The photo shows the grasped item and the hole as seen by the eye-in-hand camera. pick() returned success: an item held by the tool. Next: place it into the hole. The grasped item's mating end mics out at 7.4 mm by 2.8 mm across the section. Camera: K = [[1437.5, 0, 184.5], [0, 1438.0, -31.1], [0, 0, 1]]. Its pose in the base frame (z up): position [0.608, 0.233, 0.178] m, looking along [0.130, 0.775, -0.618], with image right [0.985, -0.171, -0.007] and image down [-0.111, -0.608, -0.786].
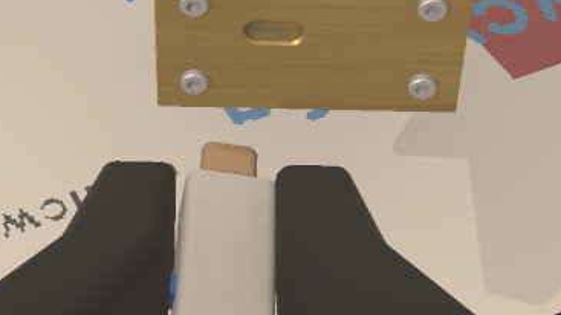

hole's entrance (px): (273, 32)
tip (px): (229, 151)
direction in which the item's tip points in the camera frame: [0.06, -0.62, 0.78]
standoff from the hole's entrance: 22.5 mm
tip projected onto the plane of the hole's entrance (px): (231, 38)
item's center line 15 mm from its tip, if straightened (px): (227, 238)

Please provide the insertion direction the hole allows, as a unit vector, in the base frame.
[0.21, 0.98, 0.00]

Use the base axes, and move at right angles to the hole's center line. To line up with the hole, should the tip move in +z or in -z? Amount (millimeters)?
1.2 mm +z

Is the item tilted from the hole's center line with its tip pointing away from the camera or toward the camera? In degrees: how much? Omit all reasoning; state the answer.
0°

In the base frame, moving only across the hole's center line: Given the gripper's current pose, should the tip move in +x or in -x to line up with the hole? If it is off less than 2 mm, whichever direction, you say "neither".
+x

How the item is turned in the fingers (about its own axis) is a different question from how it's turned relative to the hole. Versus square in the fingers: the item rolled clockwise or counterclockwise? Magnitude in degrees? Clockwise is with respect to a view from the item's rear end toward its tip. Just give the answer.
9° clockwise

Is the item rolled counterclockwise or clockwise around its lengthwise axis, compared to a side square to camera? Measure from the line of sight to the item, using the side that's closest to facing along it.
clockwise

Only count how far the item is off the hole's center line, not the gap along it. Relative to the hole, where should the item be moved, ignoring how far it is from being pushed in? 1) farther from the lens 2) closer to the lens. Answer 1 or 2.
2

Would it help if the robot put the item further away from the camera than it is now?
No

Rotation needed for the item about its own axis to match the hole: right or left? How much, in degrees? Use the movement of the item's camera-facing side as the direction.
9° left

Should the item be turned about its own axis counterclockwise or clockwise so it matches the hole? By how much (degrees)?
9° counterclockwise

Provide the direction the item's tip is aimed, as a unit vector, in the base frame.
[0.23, 0.97, 0.00]

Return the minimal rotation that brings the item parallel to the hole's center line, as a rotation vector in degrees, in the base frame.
[0, 0, 1]
